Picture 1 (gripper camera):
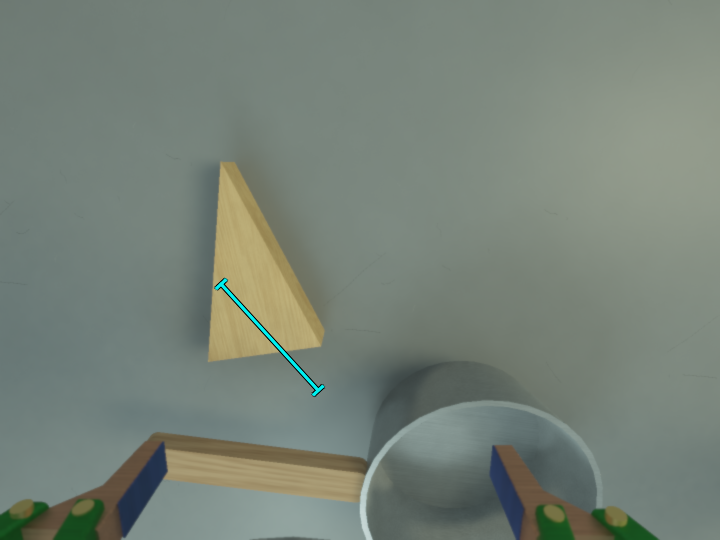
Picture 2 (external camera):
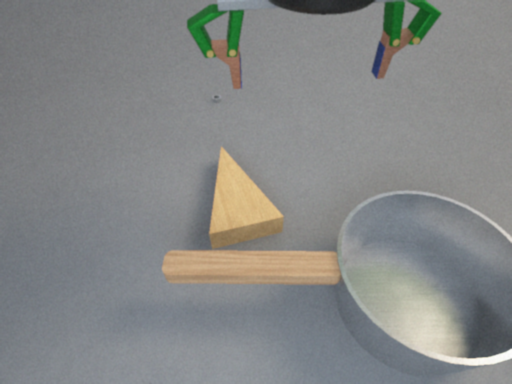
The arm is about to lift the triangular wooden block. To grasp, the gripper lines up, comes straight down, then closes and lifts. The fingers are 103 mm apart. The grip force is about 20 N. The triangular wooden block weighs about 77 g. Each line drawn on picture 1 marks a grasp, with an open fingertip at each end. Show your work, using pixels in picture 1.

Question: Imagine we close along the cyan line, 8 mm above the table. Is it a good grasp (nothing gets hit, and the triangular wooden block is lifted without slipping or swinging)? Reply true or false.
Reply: Open fingertips: [221, 284] and [318, 390]
Way in: a finger hits the pan at [322, 468].
Answer: false
